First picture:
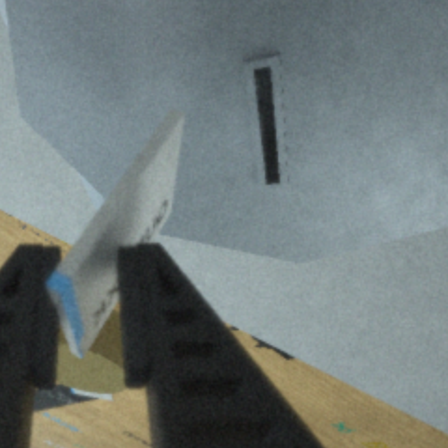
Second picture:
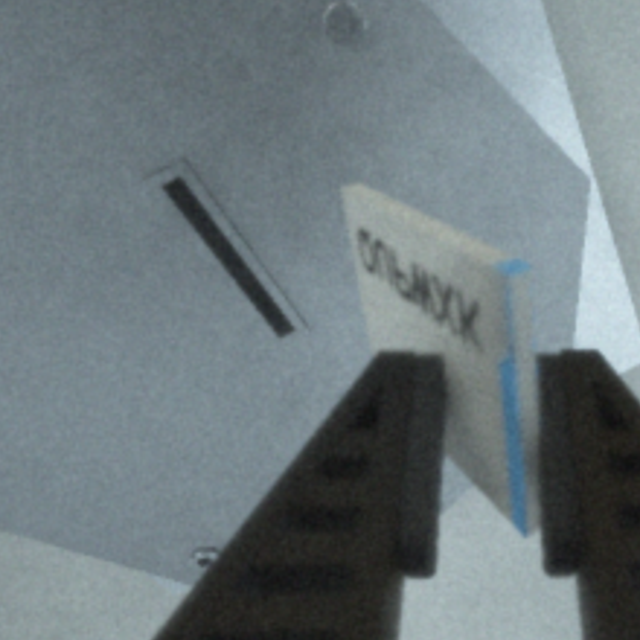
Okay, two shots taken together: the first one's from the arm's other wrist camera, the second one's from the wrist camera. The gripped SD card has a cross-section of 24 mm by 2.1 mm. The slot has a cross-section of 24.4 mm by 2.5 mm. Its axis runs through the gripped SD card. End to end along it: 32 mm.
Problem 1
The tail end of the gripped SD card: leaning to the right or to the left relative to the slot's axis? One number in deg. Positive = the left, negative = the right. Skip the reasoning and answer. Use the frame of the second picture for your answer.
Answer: -15.4

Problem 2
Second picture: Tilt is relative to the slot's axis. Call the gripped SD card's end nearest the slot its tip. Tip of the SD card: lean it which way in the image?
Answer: Right

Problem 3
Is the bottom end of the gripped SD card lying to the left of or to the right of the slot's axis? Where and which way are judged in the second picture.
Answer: right

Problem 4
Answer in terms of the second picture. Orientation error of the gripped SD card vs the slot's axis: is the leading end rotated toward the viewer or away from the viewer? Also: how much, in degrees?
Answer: 10.1° away

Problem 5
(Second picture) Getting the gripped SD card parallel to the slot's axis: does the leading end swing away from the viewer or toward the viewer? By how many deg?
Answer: 10.1° toward

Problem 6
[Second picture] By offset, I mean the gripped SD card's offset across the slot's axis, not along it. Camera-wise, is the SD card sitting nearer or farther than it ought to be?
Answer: nearer

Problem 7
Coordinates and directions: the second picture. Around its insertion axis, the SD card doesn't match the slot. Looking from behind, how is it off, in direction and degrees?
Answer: Clockwise by 20.2°

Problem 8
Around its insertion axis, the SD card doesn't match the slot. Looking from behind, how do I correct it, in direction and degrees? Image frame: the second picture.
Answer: Counter-clockwise by 20.2°
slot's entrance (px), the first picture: (268, 132)
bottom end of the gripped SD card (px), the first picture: (171, 167)
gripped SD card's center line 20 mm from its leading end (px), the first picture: (111, 259)
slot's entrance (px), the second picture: (234, 264)
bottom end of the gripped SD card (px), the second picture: (368, 289)
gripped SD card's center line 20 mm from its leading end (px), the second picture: (452, 356)
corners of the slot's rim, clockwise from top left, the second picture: (160, 186), (180, 176), (296, 330), (279, 338)
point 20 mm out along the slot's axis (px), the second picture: (226, 356)
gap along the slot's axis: 12.4 mm
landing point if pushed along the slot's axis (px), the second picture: (356, 242)
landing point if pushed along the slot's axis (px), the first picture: (180, 124)

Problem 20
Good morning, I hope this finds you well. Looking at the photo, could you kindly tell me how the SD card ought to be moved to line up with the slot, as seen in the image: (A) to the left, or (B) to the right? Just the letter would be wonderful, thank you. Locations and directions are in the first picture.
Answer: B

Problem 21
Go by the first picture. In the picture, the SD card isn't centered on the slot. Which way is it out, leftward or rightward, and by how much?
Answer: Leftward, 15.2 mm
